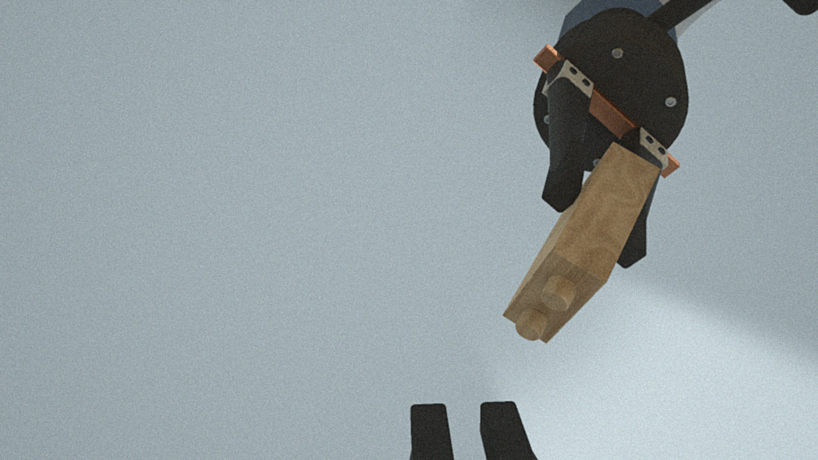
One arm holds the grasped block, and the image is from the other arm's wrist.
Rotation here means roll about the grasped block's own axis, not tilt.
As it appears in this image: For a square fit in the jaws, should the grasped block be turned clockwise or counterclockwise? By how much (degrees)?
Clockwise, 17 degrees
